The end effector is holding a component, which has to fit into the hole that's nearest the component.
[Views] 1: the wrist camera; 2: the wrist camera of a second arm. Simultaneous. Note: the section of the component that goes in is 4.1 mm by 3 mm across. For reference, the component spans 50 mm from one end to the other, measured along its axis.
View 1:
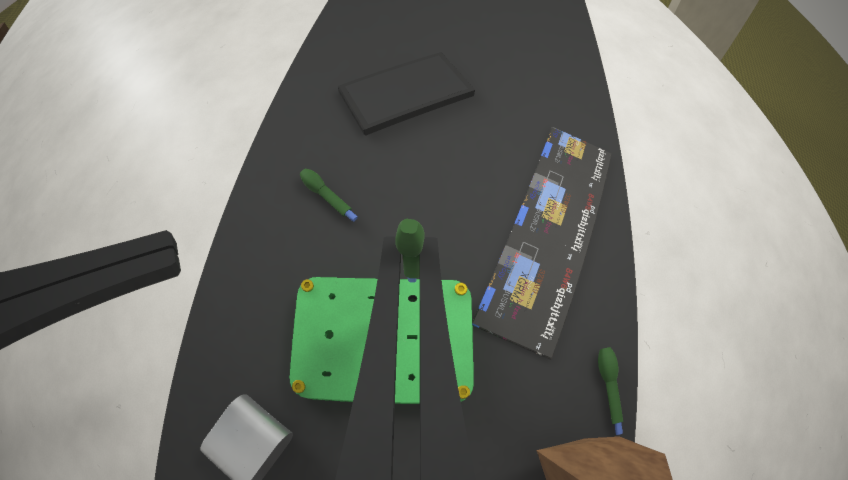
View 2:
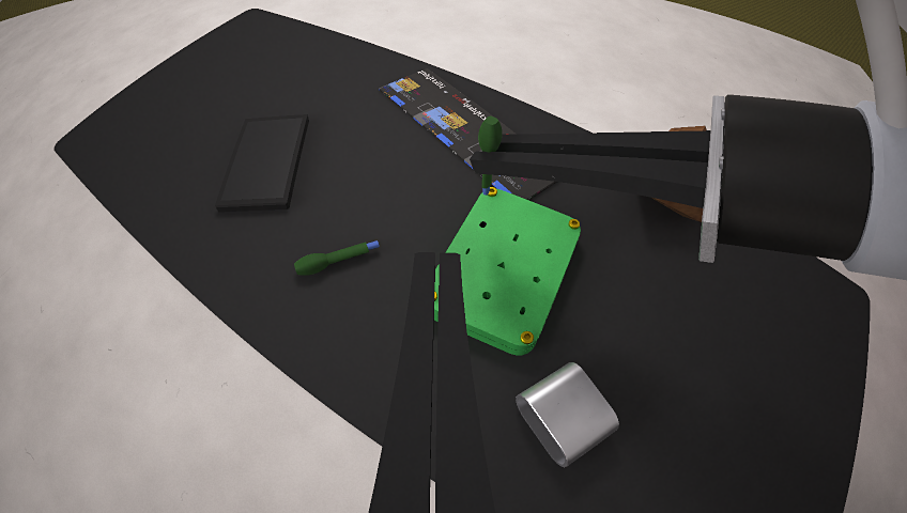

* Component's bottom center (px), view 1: (412, 279)
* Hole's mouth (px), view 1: (412, 298)
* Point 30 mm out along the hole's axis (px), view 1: (412, 279)
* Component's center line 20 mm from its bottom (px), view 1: (411, 261)
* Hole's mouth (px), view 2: (483, 224)
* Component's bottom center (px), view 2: (486, 192)
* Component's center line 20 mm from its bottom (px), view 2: (488, 166)
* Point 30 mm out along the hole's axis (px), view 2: (488, 189)
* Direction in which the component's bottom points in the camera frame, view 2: [0.00, 0.56, 0.83]
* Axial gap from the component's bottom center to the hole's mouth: 27.2 mm
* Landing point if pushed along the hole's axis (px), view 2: (481, 224)
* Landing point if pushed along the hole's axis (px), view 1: (412, 296)
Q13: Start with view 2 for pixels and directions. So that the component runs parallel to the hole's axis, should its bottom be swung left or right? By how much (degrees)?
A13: 3 deg left
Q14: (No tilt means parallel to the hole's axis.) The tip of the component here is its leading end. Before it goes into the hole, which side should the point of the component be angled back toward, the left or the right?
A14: It should be angled back toward the left.
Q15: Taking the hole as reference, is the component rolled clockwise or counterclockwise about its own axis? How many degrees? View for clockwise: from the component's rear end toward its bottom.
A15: Unclear from this view: probably between 25 deg clockwise and 6 deg counterclockwise. A closer look or another angle would help.
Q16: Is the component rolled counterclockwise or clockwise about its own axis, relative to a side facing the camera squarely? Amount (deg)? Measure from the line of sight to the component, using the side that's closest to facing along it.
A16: Can't tell exactly from this view: somewhere between 59 deg clockwise and 13 deg clockwise. I'd look again from closer, or from another side.
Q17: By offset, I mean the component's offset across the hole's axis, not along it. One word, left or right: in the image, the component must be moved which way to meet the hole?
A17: right
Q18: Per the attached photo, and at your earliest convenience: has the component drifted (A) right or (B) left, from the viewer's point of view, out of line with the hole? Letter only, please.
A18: B
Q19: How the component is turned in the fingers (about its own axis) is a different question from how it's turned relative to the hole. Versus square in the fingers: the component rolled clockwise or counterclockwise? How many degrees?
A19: Can't tell exactly from this view: probably between 15 deg clockwise and 17 deg counterclockwise. I'd look again from closer, or from another side.
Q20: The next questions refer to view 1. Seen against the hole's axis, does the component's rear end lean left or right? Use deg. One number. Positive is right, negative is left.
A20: -1
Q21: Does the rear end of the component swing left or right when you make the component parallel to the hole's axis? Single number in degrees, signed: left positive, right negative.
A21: -1
